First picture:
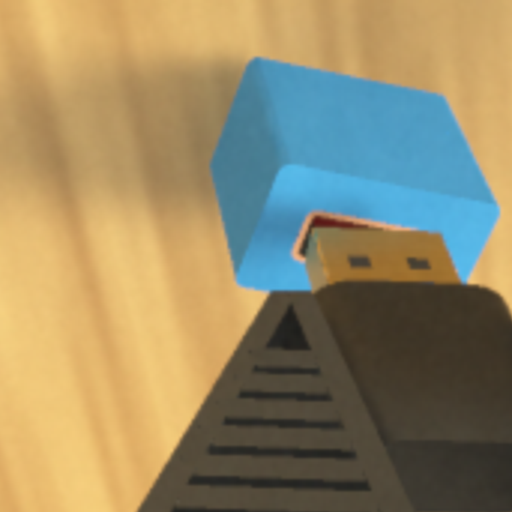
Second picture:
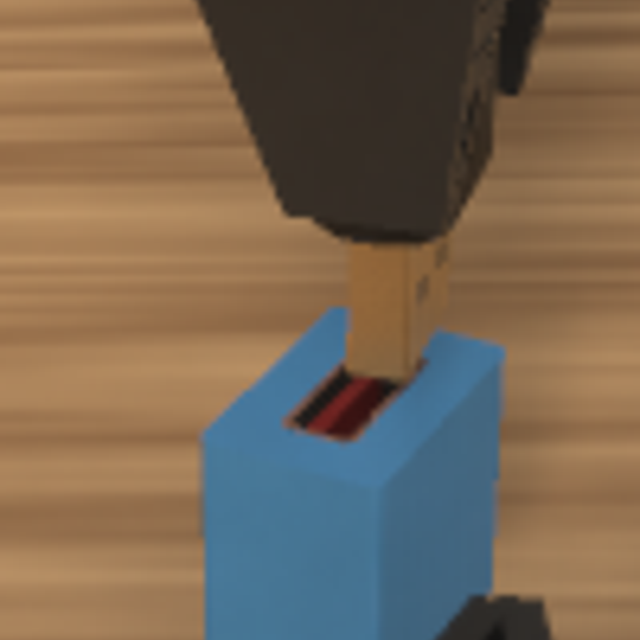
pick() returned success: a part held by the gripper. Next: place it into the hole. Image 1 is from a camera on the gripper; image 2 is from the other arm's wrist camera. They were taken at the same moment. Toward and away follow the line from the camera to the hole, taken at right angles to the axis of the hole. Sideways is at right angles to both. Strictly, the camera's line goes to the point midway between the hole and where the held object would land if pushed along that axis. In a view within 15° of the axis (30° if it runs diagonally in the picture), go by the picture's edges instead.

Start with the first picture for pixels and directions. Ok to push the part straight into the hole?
Not yet. Turn the part 11 degrees clockwise, as seen from its tail end. Move the part 2.9 mm away from the camera. Then slide it straight in.
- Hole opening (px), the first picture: [365, 246]
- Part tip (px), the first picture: [371, 248]
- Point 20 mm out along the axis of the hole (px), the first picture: [411, 375]
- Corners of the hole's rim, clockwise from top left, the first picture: [313, 214], [436, 238], [416, 278], [296, 255]
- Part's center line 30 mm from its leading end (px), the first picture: [447, 462]
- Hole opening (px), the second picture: [355, 392]
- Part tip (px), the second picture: [398, 339]
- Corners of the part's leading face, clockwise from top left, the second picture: [389, 295], [449, 303], [407, 384], [345, 375]
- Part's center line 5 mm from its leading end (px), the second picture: [400, 277]
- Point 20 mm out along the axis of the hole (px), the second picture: [360, 142]
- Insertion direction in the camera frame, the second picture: [0.04, 0.81, 0.58]
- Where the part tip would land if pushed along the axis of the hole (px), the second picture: [396, 392]
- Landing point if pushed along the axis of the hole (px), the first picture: [362, 221]
